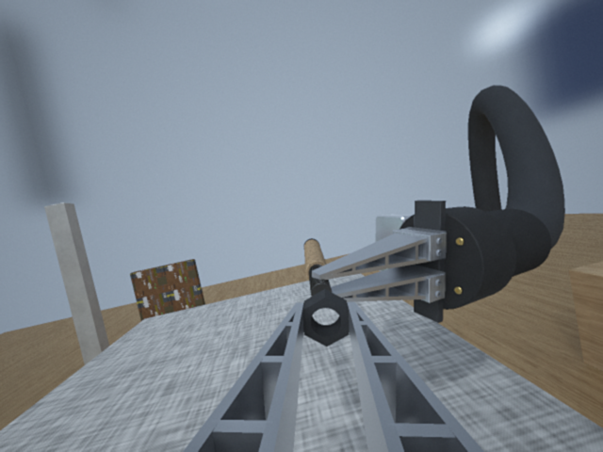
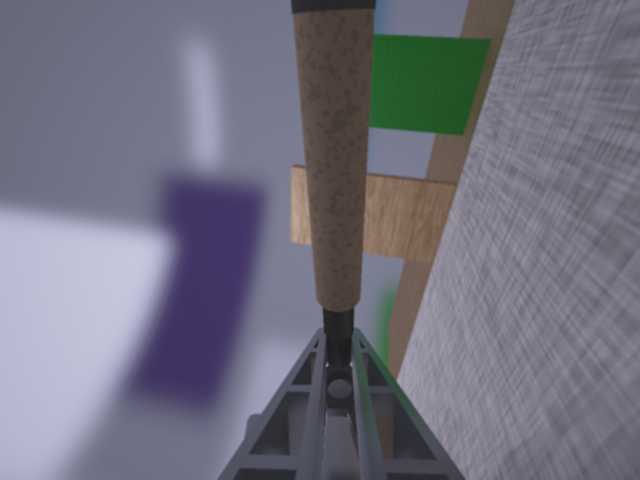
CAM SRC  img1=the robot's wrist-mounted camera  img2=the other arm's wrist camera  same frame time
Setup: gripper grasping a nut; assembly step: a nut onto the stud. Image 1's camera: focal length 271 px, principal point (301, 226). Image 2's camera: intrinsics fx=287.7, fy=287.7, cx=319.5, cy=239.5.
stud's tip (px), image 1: (321, 293)
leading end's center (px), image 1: (325, 311)
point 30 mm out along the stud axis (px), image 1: (326, 319)
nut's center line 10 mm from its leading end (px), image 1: (325, 322)
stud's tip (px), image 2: (339, 357)
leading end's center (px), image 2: (339, 383)
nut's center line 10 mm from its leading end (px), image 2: (339, 392)
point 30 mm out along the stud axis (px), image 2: (339, 391)
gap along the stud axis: 22 mm
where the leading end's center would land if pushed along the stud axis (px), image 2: (339, 357)
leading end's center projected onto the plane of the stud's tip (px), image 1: (321, 293)
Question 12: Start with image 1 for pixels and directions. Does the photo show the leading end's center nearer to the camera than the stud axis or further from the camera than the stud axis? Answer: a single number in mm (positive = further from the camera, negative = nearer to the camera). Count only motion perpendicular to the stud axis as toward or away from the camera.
0
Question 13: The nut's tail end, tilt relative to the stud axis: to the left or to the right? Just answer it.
left
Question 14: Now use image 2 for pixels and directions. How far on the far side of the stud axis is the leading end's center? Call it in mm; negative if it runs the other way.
0
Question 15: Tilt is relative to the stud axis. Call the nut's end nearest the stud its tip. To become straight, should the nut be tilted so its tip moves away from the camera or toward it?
It should be tilted so its tip moves away from the camera.
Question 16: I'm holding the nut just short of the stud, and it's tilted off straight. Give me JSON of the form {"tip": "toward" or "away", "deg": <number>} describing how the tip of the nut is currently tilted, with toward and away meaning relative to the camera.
{"tip": "toward", "deg": 5}
